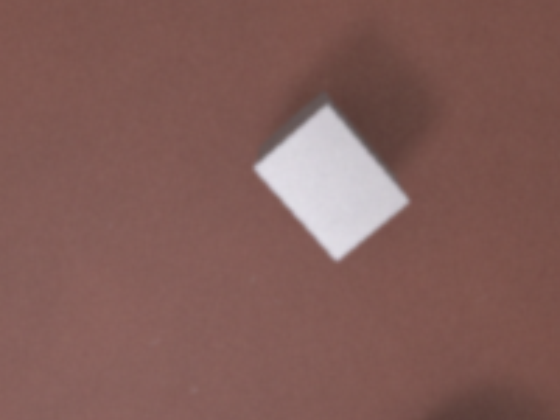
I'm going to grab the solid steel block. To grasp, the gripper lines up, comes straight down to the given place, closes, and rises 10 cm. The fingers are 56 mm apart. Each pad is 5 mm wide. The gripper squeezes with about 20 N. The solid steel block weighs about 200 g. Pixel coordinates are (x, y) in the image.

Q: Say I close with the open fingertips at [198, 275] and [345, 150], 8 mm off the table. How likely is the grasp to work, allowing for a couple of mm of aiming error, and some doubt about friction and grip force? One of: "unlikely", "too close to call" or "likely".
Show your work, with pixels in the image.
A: Way in: a finger hits the solid steel block at [358, 171].
Answer: unlikely
